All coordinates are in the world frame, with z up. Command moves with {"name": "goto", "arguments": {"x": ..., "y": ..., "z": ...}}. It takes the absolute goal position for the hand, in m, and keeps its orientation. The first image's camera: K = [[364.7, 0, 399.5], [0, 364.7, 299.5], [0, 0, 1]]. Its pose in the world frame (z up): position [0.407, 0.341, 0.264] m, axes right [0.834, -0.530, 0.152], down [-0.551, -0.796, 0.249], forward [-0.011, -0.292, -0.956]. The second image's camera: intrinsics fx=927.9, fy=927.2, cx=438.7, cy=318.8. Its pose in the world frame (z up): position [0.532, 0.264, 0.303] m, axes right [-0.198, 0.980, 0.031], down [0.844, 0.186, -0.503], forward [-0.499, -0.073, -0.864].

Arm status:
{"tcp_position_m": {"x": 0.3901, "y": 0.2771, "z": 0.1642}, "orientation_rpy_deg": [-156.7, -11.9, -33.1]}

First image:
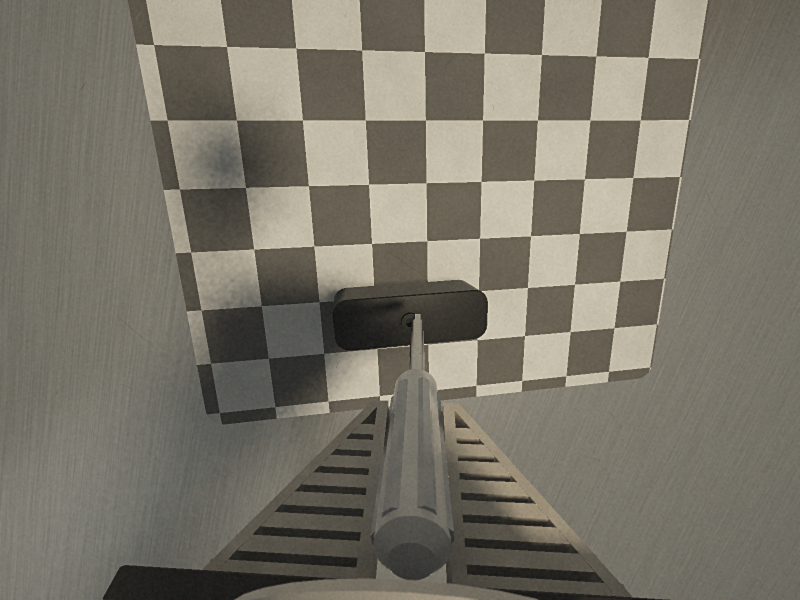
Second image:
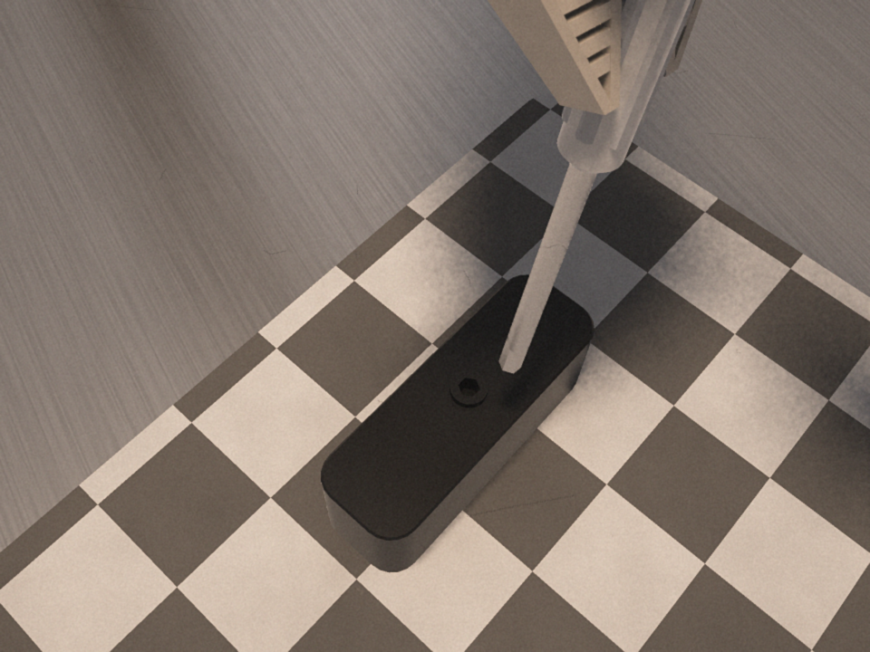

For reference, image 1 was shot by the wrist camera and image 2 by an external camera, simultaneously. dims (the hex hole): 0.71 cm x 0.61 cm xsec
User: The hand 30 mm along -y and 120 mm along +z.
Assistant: {"name": "goto", "arguments": {"x": 0.3901, "y": 0.2471, "z": 0.2842}}

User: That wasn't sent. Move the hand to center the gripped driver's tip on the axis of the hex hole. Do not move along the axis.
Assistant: {"name": "goto", "arguments": {"x": 0.3847, "y": 0.2661, "z": 0.1642}}

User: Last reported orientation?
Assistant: [-156.7, -11.9, -33.1]
